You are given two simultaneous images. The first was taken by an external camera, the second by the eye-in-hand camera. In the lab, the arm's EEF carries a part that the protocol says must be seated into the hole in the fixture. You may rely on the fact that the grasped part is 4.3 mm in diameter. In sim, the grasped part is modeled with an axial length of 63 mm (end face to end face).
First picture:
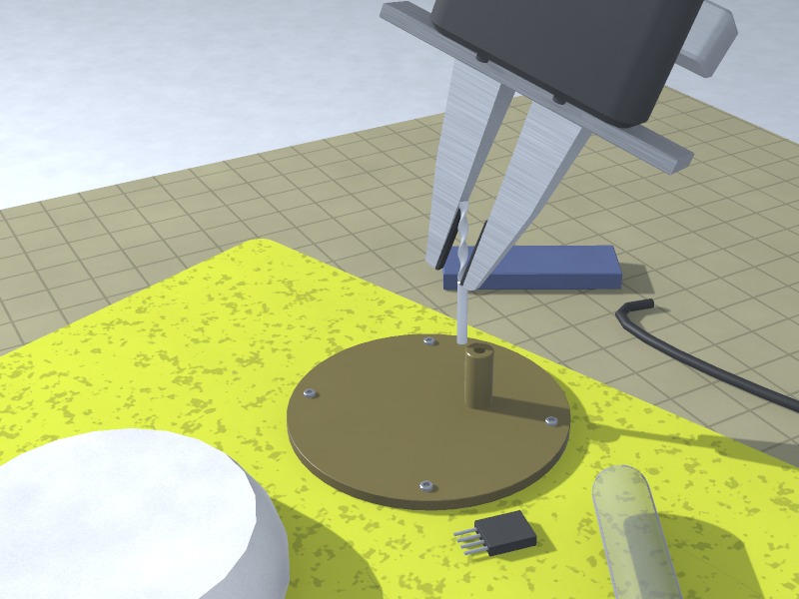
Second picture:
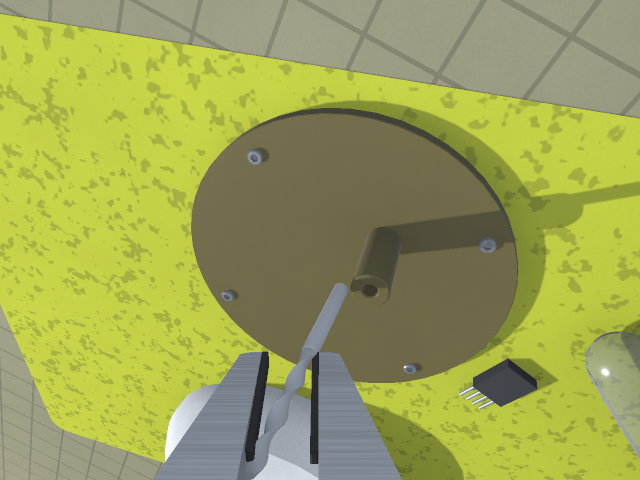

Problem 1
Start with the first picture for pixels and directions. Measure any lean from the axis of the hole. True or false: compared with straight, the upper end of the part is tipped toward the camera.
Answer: False
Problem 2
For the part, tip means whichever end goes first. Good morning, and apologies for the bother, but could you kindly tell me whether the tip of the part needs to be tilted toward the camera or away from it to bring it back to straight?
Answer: Away
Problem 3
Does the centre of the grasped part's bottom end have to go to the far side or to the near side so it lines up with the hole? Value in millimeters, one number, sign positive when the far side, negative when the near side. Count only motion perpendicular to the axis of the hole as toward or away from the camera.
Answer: -4.3
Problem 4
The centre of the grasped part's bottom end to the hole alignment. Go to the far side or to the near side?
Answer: near side
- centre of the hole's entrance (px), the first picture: x=479, y=349
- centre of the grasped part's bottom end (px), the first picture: x=462, y=343
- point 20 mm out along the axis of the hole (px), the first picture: x=481, y=307
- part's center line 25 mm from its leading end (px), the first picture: x=462, y=288
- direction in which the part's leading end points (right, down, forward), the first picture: [0.02, 0.90, 0.43]
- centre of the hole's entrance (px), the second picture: x=369, y=291
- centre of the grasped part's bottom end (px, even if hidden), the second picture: x=341, y=288
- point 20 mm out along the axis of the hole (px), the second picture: x=356, y=340
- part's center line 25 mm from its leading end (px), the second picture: x=313, y=344
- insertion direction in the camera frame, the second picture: [0.26, -0.56, 0.79]
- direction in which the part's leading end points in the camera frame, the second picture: [0.32, -0.49, 0.81]
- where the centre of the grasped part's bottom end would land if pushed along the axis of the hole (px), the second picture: x=341, y=287
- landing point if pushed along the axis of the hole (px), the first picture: x=462, y=343
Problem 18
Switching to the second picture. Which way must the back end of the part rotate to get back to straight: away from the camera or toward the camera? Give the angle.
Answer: Away from the camera, 3°
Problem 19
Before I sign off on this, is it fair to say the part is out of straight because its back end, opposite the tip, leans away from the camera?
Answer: No
